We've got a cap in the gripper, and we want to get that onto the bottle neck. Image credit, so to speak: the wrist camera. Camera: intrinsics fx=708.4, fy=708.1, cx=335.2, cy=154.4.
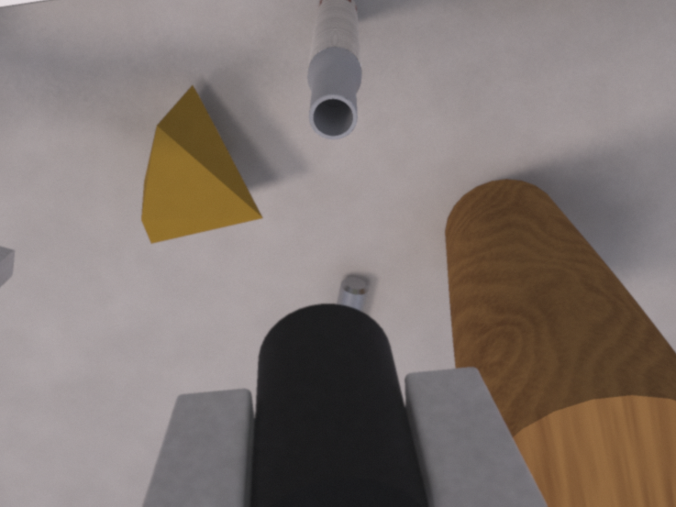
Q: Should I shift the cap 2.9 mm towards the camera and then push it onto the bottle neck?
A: No. Swing the cap's rear end 4 degrees left and 4 degrees away from the camera, pivoting on its leading end. Then make that move, and push it straight on.
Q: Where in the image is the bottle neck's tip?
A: (333, 117)
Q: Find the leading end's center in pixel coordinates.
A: (325, 360)
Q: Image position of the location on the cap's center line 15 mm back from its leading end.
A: (333, 450)
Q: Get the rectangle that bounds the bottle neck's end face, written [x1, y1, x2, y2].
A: [308, 94, 357, 140]
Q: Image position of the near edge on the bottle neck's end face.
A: (333, 94)
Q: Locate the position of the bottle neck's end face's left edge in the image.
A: (308, 116)
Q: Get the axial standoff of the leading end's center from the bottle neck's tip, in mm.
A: 73.4
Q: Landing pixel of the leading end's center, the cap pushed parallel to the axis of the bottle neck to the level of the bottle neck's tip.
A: (333, 130)
